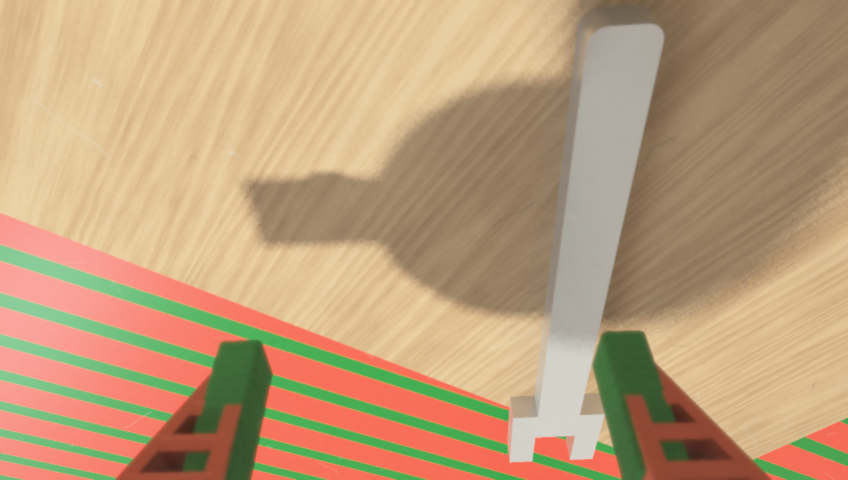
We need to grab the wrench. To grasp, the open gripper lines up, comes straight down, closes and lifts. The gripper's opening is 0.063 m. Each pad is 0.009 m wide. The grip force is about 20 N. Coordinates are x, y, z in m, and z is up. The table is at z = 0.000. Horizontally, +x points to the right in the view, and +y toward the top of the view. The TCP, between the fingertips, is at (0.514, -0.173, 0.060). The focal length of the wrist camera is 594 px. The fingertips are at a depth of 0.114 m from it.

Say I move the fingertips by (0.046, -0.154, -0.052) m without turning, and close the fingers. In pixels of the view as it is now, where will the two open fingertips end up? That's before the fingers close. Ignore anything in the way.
(460, 463) and (604, 460)

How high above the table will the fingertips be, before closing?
0.008 m

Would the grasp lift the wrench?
No.
